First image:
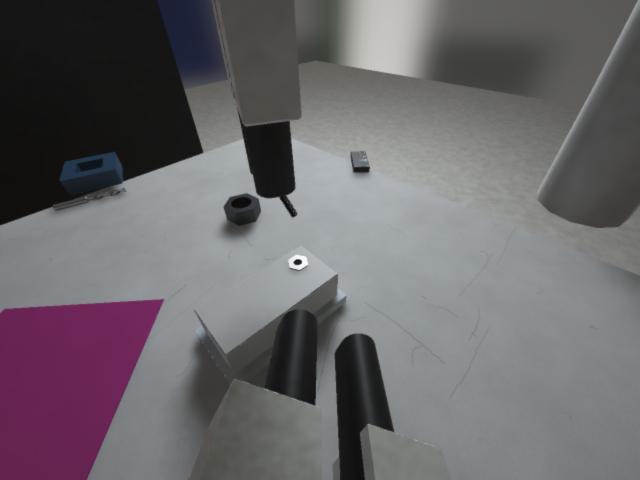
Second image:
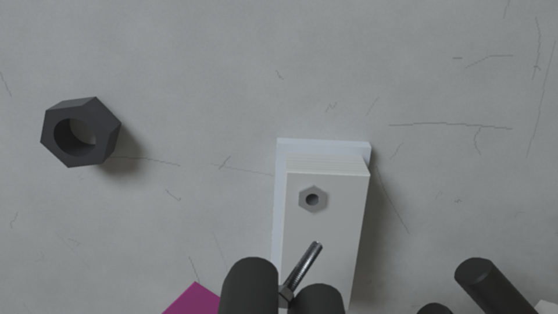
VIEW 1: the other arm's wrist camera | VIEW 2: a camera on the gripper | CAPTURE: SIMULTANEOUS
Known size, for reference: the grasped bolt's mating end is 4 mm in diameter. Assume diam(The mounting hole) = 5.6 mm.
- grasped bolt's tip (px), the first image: (295, 215)
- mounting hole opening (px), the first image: (297, 262)
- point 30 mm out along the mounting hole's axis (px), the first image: (293, 221)
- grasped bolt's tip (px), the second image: (317, 245)
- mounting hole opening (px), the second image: (312, 199)
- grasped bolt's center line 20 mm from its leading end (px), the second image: (286, 290)
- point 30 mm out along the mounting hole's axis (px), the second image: (319, 246)
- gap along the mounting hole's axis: 32.3 mm
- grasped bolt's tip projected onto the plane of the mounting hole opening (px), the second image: (310, 195)
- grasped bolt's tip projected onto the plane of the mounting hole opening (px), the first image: (299, 259)

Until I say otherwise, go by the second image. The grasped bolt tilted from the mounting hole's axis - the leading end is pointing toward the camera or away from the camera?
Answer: toward

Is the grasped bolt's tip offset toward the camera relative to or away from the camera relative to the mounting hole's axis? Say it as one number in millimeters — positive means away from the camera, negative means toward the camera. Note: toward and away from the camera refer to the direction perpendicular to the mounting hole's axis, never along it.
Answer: -2.1

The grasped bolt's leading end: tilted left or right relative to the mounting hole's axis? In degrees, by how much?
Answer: right, 32 deg

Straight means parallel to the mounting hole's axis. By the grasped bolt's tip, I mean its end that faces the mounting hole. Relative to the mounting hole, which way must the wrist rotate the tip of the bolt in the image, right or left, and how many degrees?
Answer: Left, 32 degrees

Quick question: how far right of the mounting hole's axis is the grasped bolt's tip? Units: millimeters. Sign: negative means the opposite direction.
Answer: -0.6

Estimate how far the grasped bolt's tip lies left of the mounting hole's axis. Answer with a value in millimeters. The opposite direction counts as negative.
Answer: 0.6

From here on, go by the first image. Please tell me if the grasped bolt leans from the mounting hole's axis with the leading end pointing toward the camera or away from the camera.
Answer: toward

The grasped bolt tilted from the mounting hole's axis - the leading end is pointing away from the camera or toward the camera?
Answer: toward
